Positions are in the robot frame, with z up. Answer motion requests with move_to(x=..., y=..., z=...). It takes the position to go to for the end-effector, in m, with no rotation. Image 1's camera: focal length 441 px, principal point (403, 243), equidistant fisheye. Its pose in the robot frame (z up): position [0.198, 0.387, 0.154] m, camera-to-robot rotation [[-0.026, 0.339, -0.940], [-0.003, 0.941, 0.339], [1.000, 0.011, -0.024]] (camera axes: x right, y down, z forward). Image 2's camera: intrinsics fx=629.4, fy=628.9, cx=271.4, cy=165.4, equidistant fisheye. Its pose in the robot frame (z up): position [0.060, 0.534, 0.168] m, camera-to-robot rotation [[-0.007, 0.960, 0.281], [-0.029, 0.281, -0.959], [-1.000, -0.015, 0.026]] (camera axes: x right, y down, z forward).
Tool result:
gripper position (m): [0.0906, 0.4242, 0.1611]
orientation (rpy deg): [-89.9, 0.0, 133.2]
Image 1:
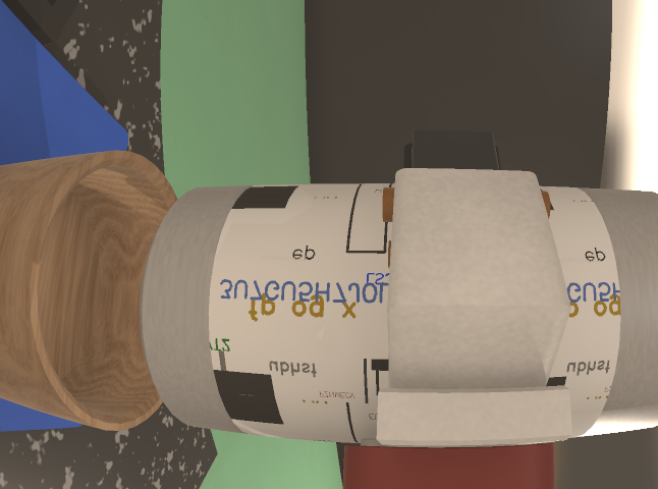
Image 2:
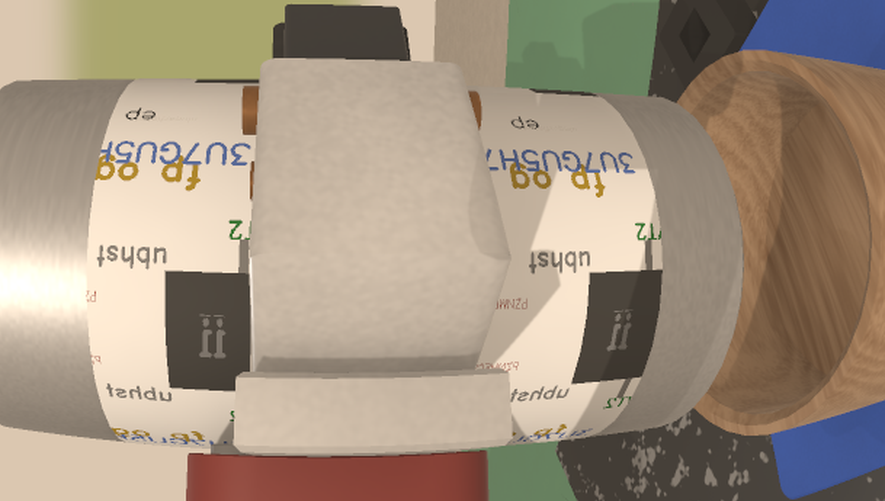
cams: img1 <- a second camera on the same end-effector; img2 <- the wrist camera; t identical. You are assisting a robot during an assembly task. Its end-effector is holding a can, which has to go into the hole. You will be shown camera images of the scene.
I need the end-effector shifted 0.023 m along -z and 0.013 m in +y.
move_to(x=0.0906, y=0.4372, z=0.1381)
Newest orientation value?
[-89.9, 0.0, 133.2]
